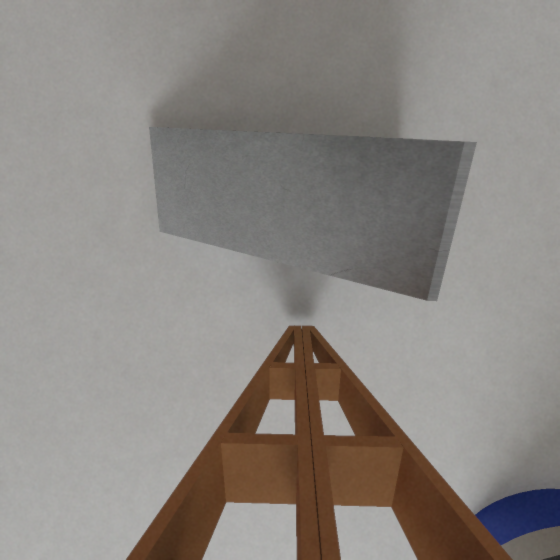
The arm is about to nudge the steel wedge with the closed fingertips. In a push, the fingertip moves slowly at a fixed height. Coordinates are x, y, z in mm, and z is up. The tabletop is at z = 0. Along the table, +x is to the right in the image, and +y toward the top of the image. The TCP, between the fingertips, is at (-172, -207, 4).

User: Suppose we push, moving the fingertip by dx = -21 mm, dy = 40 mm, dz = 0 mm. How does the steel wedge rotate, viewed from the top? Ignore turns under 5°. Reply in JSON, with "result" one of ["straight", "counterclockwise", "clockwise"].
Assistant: {"result": "clockwise"}

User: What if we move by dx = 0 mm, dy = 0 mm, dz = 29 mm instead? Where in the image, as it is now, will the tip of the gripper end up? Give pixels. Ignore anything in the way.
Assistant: (304, 391)

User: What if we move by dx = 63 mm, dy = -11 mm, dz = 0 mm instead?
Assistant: (483, 361)

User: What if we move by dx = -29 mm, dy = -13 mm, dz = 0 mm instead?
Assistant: (219, 362)
